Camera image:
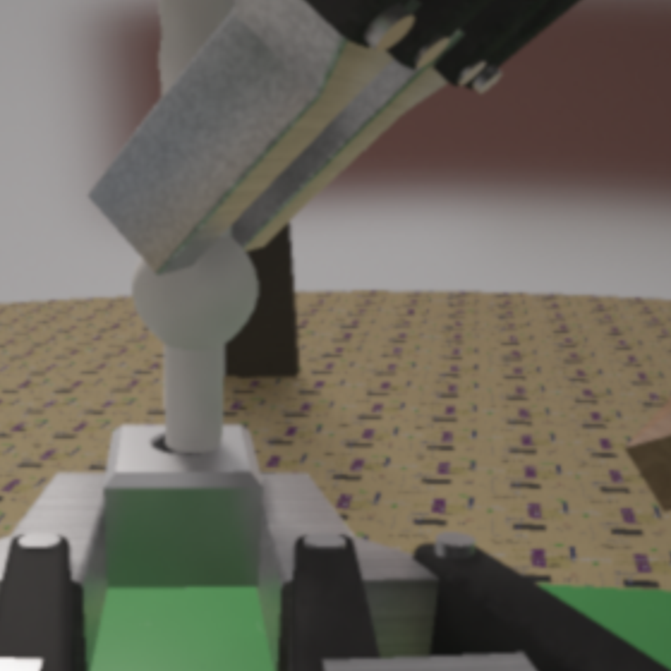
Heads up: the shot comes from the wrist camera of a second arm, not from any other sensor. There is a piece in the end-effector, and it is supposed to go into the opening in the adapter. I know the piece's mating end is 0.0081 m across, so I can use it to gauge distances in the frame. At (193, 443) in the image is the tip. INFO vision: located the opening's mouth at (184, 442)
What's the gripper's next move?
Move the piece 1.3 mm to the left and 0.7 mm further from the camera. Then guide it straight in.

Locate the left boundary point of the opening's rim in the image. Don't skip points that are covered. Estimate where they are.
(152, 442)

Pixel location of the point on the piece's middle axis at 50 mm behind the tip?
(195, 80)

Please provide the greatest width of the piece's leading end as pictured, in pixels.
54 px

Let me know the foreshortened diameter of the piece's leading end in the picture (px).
19 px

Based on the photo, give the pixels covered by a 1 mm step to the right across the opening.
7.0

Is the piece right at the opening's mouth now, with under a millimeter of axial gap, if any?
yes

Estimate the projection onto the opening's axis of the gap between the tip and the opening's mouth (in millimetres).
0.2 mm

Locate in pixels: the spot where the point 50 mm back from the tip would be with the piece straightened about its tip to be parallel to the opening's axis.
(195, 80)

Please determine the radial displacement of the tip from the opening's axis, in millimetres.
1.5 mm
